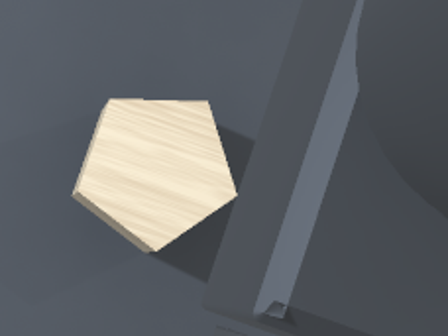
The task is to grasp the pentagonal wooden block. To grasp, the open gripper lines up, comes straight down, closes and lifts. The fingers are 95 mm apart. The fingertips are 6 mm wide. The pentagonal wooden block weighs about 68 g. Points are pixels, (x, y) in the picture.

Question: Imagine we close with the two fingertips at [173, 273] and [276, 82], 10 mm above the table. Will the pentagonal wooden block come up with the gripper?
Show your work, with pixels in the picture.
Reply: Way in: clear.
The fingers overlap it by 31 mm from their tips.
They only catch its edge, so the first finger pushes it aside.
Answer: No
